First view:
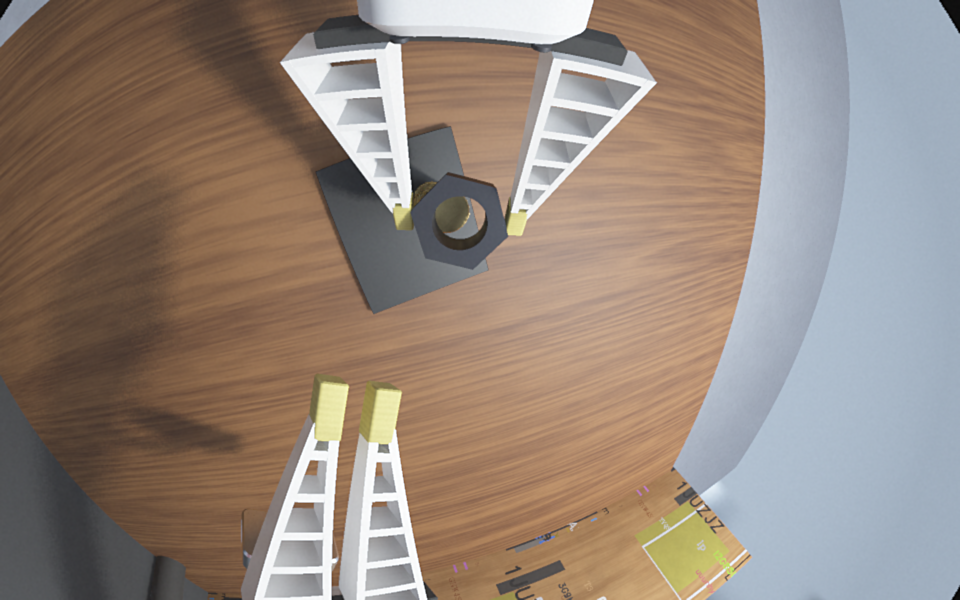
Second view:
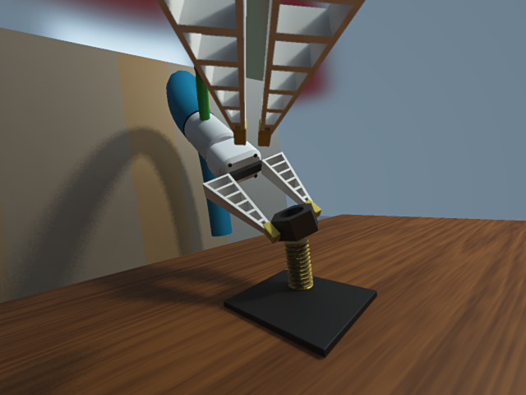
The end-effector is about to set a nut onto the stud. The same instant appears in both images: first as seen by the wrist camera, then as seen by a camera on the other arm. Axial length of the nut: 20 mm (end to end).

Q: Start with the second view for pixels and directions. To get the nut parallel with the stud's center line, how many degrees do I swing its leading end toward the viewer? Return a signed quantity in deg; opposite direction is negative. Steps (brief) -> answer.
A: If it were straight, the nut would be seen about 78° from end-on
It's seen about 69° from end-on
Its rear end leans 78 - 69 = 9° toward the viewer, so its leading end points away from the viewer
Answer: +9

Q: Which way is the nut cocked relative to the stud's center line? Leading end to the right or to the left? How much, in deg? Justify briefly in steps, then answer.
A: Leading end at (298, 231)
20 mm back along its center line: (291, 212)
If it were straight, that would be at (296, 210)
The difference has a component of 4.9 px to the left
At about 1.06 px/mm, that's 4.9 / 1.06 = 4.6 mm
Its rear end leans asin(4.6 / 20) = 13° that way, so its leading end points to the right
Answer: Right, 13°

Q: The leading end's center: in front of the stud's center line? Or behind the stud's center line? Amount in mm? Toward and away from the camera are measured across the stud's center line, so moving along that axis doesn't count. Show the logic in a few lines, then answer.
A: The second view: leading end at (298, 231), stud at (296, 240)
The first view: leading end at (460, 215), stud at (448, 211)
Let g be the gap along the axis, d the offset away from the second view's camera, and s the offset to the right in the second view
s ≈ 3.4 mm
In the second view it looks 8.7 mm out along the axis: 0.97 g + 0.24 d = 8.7
In the first view it looks -2.3 mm across the axis (down is positive): -1.0 d - 0.04 s = -2.3
Solving: g = 8.4 mm, d = 2.2 mm
Answer: Behind, 2.2 mm

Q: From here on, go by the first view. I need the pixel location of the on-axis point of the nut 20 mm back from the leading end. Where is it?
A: (459, 223)

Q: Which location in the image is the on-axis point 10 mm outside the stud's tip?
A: (453, 215)

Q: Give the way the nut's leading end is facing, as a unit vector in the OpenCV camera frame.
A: [-0.03, -0.45, 0.89]

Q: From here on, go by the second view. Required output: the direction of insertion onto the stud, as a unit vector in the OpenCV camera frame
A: [0.12, 0.99, 0.04]

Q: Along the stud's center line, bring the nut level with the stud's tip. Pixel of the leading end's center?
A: (299, 240)

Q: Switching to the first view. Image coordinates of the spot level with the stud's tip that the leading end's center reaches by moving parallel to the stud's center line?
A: (455, 211)
